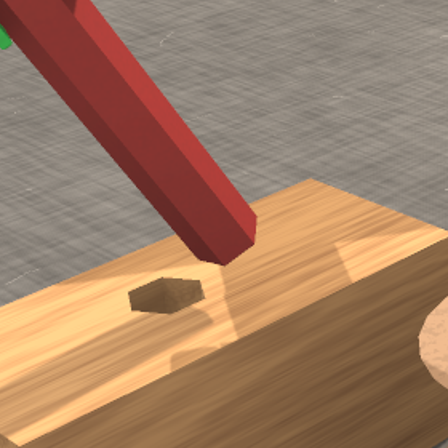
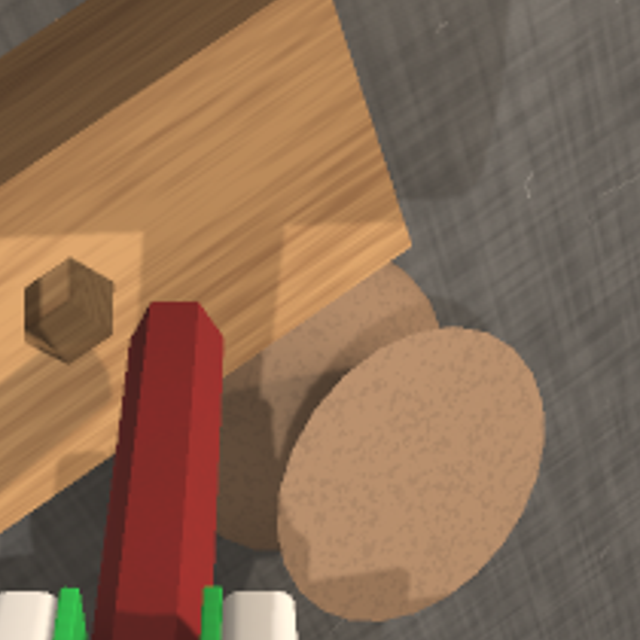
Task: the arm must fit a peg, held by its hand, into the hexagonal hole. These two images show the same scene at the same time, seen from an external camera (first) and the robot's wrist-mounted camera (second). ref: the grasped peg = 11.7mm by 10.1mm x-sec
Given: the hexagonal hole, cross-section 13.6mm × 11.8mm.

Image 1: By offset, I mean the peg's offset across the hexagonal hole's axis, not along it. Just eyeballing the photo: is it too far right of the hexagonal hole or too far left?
It's too far right.
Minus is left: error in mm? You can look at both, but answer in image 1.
10.9 mm
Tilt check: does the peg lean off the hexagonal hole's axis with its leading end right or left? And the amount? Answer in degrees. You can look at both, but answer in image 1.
Right, 24°
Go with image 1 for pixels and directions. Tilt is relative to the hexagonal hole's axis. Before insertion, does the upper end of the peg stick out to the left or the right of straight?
left
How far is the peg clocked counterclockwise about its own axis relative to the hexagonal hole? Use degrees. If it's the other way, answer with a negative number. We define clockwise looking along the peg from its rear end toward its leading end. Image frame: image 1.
-20
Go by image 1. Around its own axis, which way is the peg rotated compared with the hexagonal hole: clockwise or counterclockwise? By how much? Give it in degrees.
Clockwise, 20°
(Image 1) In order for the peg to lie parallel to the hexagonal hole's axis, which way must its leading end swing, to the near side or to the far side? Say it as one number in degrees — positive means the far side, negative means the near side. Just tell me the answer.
-20
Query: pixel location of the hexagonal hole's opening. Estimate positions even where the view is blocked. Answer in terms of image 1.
(166, 295)
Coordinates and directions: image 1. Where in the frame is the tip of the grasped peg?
(228, 239)
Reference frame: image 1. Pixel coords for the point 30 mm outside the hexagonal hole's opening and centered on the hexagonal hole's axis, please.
(144, 124)
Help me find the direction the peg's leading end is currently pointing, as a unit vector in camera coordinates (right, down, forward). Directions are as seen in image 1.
[0.36, 0.62, 0.70]
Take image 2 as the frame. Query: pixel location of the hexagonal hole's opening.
(69, 312)
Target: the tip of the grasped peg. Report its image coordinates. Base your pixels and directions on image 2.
(177, 336)
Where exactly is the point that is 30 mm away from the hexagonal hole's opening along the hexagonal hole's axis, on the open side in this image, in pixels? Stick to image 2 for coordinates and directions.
(169, 396)
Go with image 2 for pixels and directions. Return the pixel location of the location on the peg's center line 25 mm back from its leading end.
(165, 465)
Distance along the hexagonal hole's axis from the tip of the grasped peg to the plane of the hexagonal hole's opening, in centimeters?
0.88 cm
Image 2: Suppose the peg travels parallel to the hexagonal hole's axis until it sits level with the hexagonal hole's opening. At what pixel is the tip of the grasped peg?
(148, 315)
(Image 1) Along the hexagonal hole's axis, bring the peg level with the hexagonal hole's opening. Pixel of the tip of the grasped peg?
(233, 287)
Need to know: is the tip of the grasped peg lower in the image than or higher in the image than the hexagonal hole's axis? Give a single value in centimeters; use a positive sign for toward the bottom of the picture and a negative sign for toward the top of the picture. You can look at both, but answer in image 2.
0.20
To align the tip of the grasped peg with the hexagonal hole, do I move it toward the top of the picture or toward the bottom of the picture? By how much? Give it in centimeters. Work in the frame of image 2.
Up, 0.20 cm
